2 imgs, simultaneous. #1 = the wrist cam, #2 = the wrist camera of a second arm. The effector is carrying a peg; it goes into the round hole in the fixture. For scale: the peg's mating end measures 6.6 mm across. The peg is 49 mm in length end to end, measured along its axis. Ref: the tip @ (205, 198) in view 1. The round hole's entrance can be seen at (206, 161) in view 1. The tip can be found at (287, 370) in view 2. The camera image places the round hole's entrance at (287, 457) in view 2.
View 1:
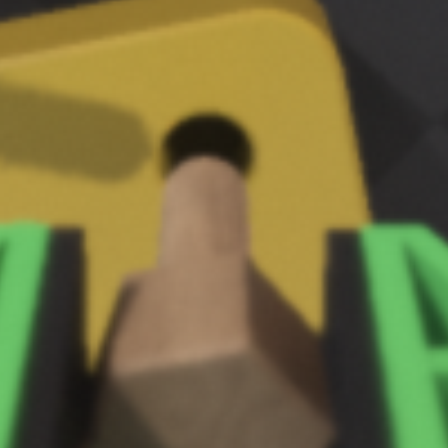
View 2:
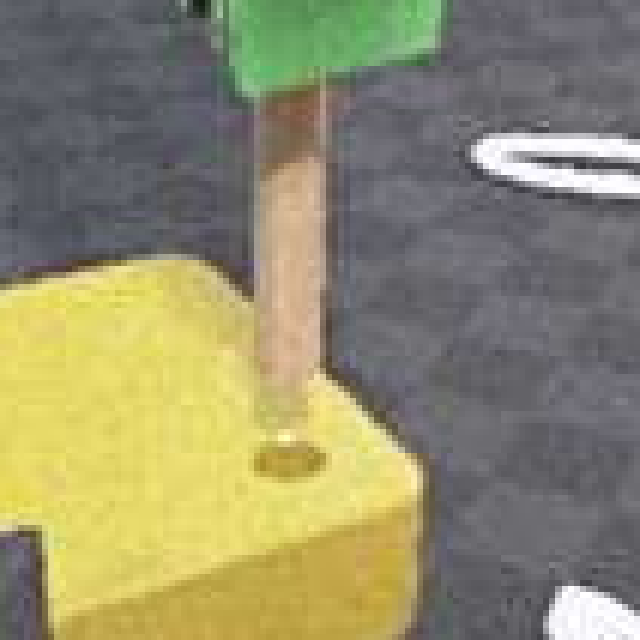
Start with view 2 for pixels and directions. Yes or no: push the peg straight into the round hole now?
Yes. It's lined up and straight, so push it straight in.
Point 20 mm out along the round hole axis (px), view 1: (204, 235)
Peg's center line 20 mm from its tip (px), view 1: (204, 282)
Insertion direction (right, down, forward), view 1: [0.01, -0.27, 0.96]
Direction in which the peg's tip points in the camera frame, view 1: [0.01, -0.26, 0.96]
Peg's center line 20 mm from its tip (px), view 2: (288, 191)
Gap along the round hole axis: 11 mm
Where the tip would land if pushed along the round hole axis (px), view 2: (287, 456)
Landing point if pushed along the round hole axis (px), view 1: (206, 161)
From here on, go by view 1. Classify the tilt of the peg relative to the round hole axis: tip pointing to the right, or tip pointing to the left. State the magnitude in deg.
0 degrees
